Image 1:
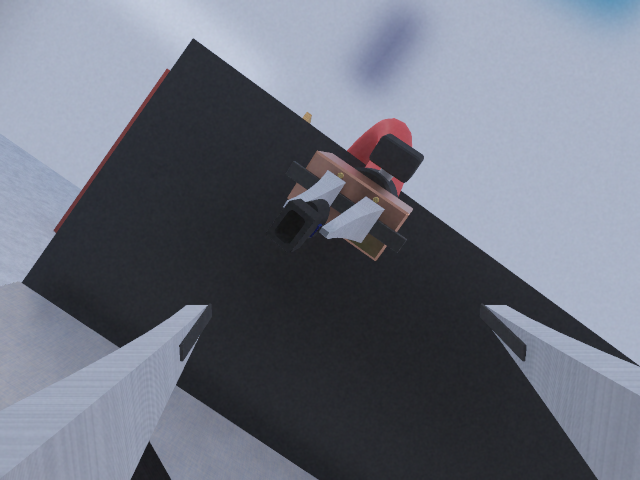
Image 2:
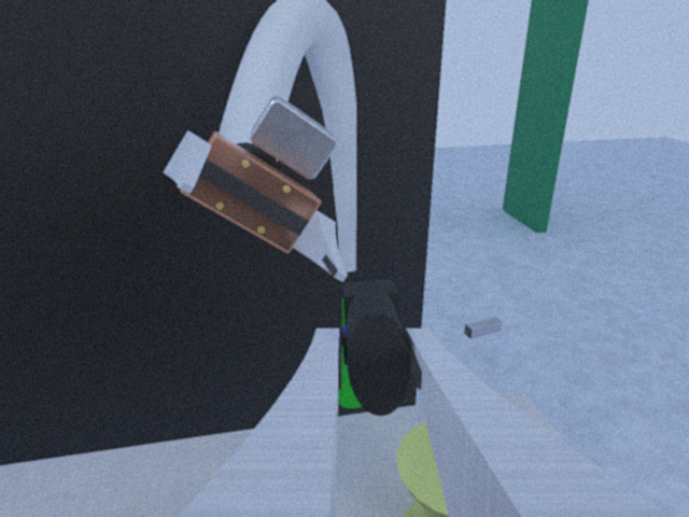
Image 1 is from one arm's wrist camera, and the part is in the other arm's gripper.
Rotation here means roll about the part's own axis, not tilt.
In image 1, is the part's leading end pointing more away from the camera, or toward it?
Toward

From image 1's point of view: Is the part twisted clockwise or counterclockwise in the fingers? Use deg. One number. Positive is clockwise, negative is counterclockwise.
4
